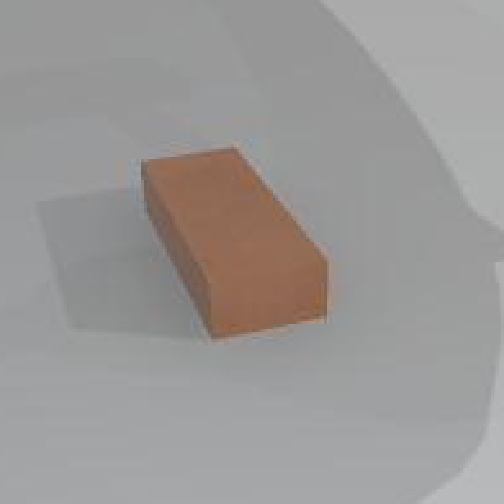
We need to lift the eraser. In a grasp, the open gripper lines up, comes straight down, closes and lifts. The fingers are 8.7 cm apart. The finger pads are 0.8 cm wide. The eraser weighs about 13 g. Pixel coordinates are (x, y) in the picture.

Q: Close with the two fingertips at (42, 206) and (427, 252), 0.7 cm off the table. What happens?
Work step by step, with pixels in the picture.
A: Way in: clear.
The fingers overlap it by 0.6 cm from their tips.
Width at the pads: 3.3 cm
Once gripped, the pads press on it about 15° from head-on.
Weight: about 13 g
Center of mass: (225, 232), 0.1 cm horizontally from the middle of where it's gripped
The pads can hold that.
Answer: It's held firmly, and lifts cleanly.
